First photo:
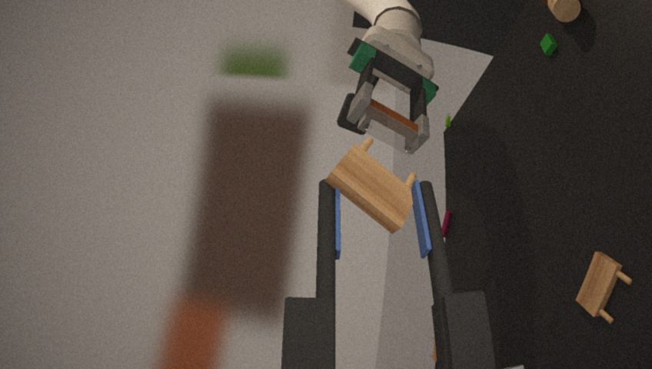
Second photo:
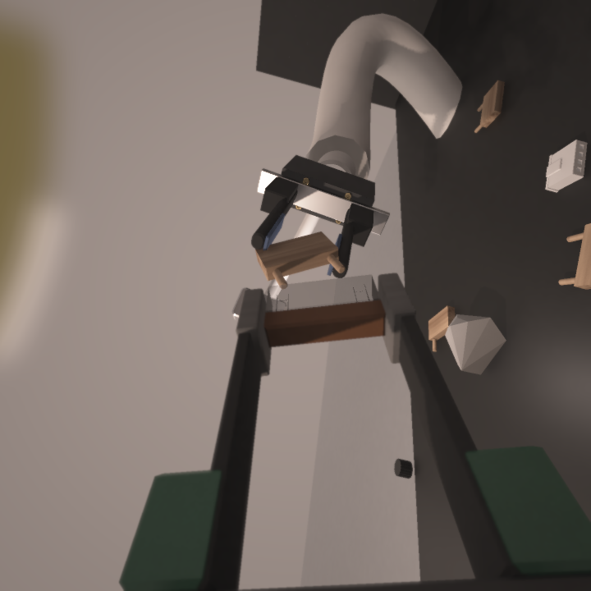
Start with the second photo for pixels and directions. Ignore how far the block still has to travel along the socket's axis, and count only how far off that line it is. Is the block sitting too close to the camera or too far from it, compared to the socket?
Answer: Too far

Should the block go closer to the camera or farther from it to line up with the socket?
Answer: Closer

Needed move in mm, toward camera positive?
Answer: 12.0 mm

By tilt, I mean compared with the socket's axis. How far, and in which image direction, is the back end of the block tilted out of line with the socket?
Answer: 18.0° to the left

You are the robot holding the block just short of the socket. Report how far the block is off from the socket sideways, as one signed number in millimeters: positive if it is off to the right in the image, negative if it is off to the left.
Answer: -2.5 mm

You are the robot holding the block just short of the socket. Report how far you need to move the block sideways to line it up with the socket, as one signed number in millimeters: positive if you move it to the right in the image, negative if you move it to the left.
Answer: +2.5 mm
